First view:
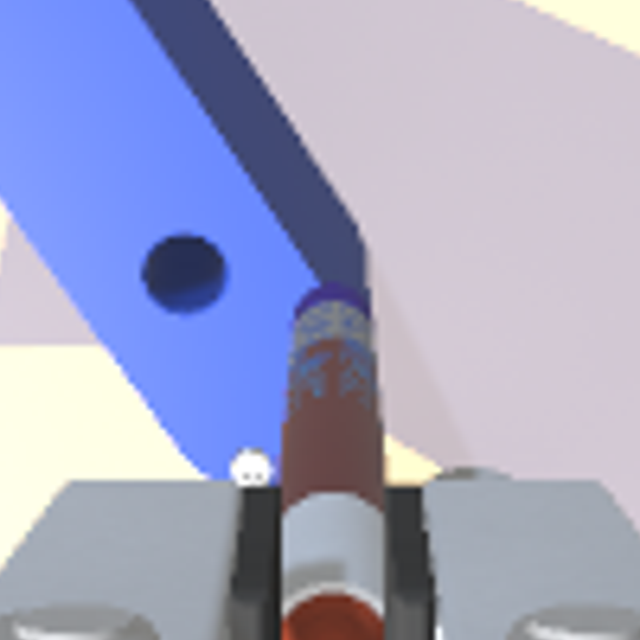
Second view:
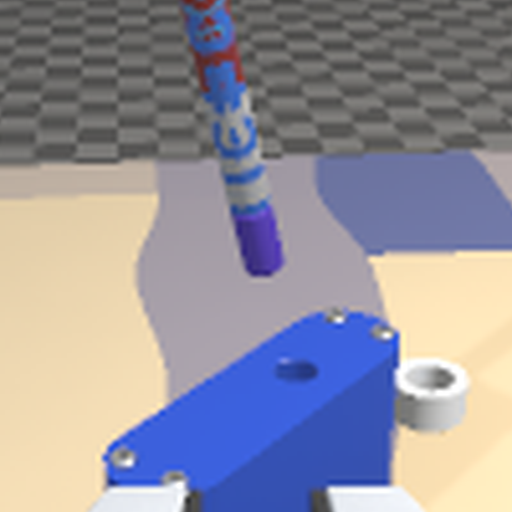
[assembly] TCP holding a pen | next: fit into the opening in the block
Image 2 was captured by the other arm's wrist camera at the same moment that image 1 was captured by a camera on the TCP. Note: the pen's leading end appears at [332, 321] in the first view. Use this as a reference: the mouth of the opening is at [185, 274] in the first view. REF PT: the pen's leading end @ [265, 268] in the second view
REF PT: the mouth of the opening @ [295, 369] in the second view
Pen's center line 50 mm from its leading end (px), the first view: [332, 413]
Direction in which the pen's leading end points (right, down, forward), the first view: [0.00, -0.22, 0.98]
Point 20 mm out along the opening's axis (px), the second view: [297, 269]
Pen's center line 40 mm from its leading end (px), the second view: [217, 60]
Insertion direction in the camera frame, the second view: [-0.01, 0.80, 0.60]
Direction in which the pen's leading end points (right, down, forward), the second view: [0.20, 0.73, 0.66]
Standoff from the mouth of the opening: 0.0137 m
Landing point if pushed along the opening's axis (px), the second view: [264, 334]
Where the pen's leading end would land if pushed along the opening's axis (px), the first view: [331, 270]
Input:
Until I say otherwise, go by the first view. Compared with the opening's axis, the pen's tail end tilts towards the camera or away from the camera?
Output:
Towards
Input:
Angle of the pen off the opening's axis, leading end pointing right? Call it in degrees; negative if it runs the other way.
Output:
1
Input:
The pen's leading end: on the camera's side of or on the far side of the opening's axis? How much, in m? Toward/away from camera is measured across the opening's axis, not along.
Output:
Camera's side, 0.0009 m
